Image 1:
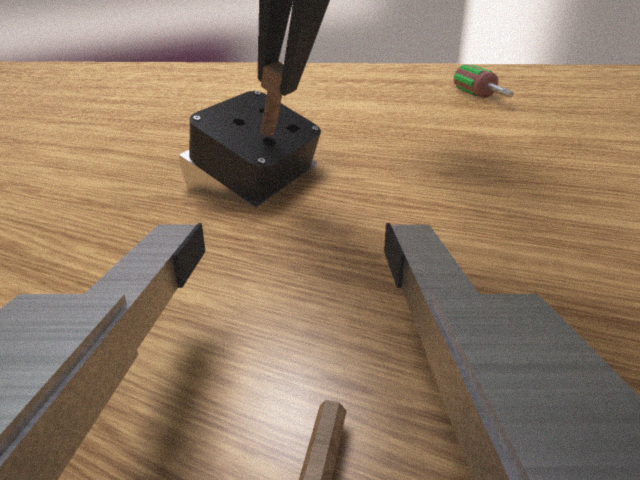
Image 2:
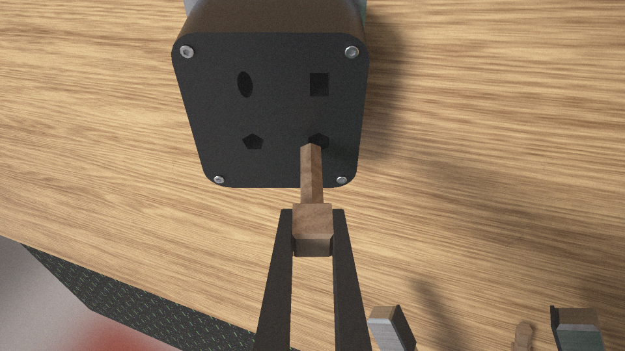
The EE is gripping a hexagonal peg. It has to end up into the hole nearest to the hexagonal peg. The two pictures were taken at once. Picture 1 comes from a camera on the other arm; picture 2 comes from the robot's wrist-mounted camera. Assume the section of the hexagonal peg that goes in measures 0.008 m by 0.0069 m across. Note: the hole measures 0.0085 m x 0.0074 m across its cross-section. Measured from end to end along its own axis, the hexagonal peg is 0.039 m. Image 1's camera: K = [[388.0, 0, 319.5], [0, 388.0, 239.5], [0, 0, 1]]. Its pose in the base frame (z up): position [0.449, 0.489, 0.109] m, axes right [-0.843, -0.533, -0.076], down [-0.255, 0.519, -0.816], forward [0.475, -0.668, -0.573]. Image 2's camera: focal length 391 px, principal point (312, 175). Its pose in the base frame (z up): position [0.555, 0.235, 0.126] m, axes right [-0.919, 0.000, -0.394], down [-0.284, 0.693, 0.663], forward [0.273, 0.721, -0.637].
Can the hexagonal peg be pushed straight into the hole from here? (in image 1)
No. Shift the hexagonal peg 2.3 mm right and 1.5 mm to the near side. Then slide it straight in.
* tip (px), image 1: (267, 132)
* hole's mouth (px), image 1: (269, 141)
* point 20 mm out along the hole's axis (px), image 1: (275, 110)
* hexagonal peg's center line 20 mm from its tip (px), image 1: (273, 100)
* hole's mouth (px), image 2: (318, 142)
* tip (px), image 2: (310, 151)
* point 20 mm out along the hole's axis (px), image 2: (319, 184)
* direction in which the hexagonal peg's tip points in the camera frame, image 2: [-0.02, -0.74, 0.68]
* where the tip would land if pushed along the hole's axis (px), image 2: (310, 142)
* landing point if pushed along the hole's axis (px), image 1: (265, 139)
